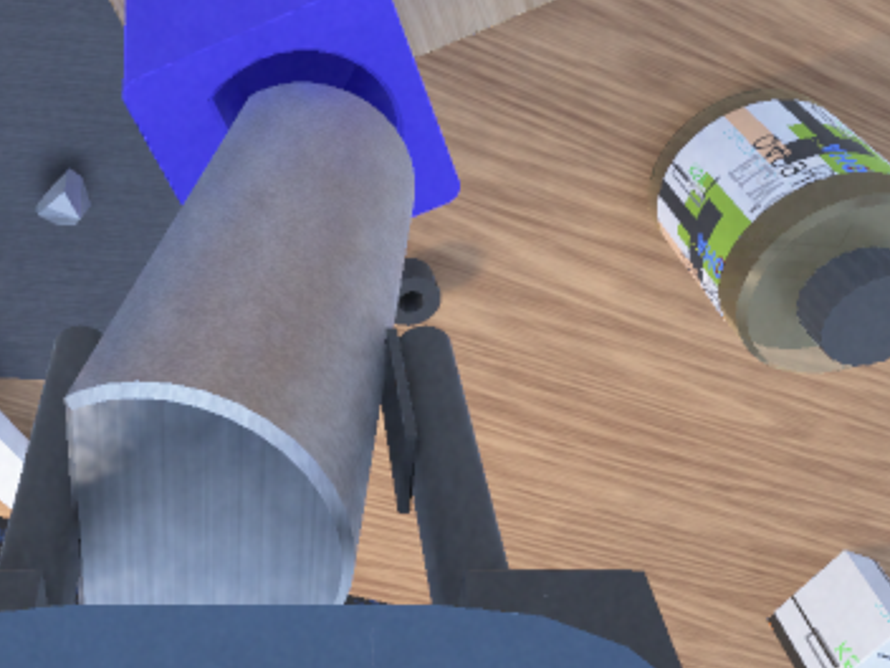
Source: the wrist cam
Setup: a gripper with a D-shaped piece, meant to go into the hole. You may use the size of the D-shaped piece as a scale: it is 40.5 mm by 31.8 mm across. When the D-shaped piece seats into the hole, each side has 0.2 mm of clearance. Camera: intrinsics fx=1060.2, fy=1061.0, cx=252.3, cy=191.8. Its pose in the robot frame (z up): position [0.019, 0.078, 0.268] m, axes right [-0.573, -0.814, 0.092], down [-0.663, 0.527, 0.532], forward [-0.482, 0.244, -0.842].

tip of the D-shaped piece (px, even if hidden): (308,181)
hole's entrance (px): (299,145)
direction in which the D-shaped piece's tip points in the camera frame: [0.20, -0.41, 0.89]
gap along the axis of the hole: 13.8 mm
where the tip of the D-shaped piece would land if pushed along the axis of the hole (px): (299,145)
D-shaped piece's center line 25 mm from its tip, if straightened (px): (328,258)
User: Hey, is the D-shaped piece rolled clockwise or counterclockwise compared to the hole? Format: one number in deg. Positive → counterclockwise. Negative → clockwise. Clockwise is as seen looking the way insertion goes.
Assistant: -24
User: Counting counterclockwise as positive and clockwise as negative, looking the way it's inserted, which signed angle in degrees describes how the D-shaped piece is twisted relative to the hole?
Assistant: -24°
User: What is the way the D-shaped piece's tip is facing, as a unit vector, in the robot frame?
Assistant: [-0.27, -0.17, -0.95]
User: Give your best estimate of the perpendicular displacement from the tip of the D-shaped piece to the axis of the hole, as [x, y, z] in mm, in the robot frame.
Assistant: [0.1, 0.0, 0.0]
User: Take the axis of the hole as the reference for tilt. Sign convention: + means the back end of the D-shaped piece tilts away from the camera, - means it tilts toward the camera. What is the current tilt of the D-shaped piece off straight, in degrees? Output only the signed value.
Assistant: -11
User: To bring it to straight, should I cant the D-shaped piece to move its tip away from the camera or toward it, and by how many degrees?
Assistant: Tip toward the camera, 11°
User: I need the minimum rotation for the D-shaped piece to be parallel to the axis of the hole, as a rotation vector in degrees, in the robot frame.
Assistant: [10, -16, 0]
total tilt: 18°
